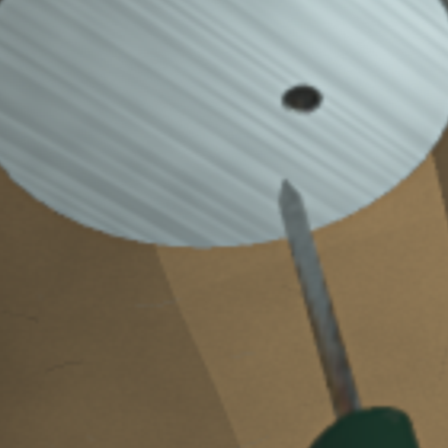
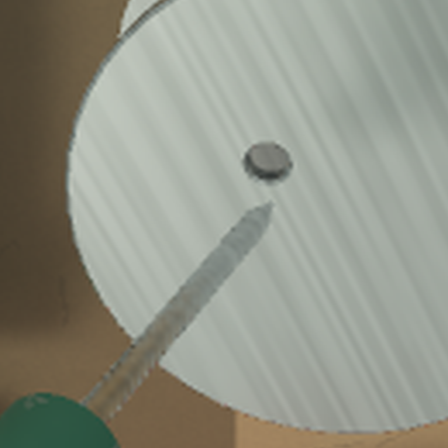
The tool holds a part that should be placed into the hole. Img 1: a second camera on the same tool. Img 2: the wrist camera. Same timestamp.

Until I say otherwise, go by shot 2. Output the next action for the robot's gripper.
Tilt the part's rear end 14.8° right, pivoting on its tip. Move the part 1 mm left and 2 mm away from the camera. Then push it straight in.

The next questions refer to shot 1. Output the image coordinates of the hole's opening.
(301, 99)

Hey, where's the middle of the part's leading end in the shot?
(284, 180)

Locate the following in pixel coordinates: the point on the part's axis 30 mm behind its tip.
(338, 376)

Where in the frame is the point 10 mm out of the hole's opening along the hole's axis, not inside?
(293, 158)

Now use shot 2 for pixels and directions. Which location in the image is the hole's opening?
(267, 164)

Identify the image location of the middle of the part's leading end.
(271, 203)

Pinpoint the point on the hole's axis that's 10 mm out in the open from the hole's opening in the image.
(255, 217)

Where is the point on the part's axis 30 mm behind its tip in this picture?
(119, 384)

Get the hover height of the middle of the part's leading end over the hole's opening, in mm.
11 mm

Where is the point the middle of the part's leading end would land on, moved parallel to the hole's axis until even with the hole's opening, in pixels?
(284, 145)

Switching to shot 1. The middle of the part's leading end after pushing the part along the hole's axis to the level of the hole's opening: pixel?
(294, 115)

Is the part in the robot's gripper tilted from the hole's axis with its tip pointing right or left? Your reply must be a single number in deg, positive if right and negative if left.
-14.1

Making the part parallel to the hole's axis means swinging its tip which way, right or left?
Right
